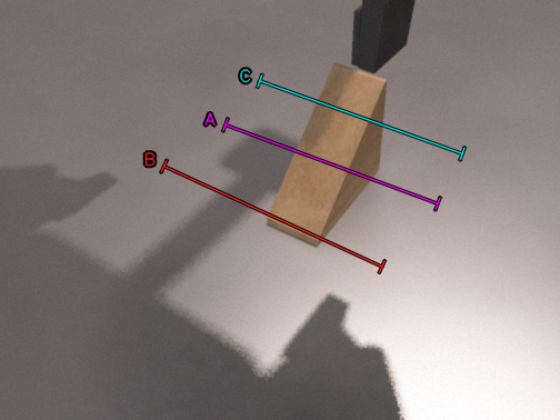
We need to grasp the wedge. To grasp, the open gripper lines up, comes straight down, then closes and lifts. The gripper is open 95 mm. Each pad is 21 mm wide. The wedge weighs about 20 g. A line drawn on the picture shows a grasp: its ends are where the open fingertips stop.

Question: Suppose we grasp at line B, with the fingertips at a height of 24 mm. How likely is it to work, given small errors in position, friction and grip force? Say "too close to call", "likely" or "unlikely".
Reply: unlikely
